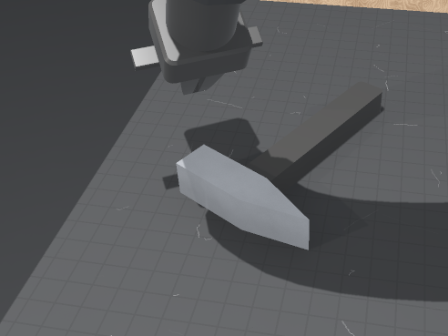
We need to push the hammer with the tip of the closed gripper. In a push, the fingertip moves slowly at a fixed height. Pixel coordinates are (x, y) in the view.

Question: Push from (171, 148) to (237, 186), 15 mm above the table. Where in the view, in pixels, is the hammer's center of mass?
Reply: (243, 187)

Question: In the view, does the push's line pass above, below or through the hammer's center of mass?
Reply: Through it

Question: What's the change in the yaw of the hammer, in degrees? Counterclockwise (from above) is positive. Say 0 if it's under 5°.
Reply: 0
